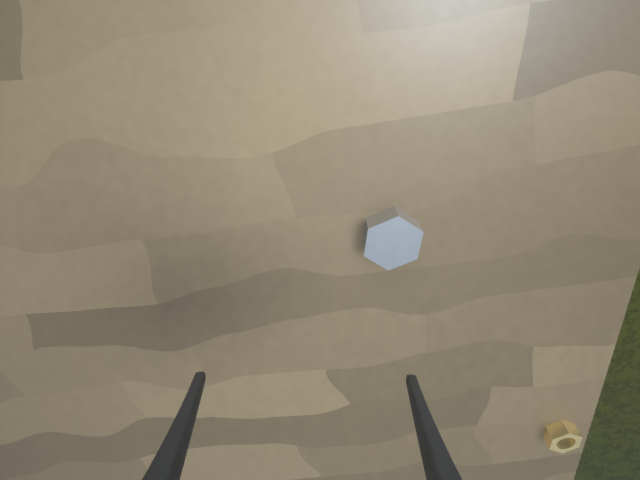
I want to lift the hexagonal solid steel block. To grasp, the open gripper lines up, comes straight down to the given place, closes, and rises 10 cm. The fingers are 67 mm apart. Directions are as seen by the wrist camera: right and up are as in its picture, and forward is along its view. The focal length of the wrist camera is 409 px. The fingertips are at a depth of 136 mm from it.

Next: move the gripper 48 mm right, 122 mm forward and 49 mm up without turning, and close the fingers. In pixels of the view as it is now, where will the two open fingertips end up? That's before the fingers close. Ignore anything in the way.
(336, 233) and (441, 236)

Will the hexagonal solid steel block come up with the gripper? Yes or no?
Yes
